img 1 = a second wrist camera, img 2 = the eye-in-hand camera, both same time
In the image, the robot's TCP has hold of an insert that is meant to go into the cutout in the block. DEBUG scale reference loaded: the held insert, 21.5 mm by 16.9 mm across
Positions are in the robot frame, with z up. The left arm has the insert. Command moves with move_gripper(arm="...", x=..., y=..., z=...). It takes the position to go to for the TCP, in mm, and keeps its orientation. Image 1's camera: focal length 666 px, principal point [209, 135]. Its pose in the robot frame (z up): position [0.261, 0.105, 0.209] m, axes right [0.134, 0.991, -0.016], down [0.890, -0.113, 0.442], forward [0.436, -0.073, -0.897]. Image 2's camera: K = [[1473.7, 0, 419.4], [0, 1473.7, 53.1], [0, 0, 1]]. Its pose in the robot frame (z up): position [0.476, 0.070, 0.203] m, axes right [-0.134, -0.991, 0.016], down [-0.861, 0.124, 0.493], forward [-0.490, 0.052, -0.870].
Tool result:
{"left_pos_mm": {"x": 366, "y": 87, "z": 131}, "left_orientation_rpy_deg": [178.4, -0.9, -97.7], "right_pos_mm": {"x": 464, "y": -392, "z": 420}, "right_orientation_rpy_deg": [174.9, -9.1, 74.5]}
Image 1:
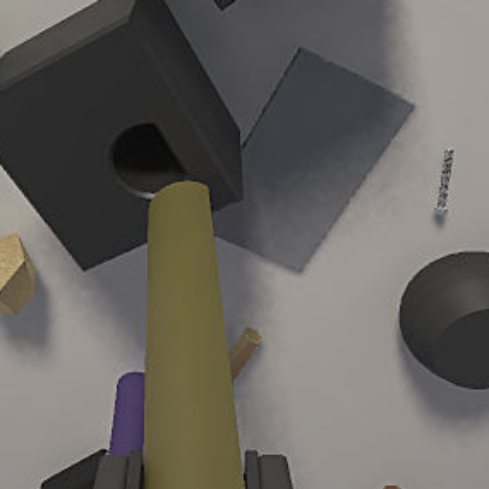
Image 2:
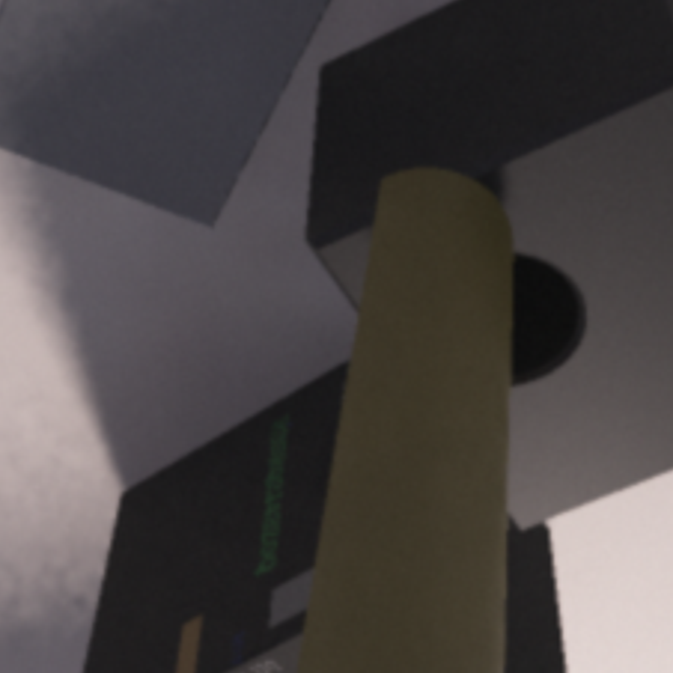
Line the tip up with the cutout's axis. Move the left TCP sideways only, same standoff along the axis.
move_gripper(arm="left", x=350, y=80, z=131)
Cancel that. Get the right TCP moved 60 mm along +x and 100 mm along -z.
move_gripper(arm="right", x=524, y=-392, z=320)
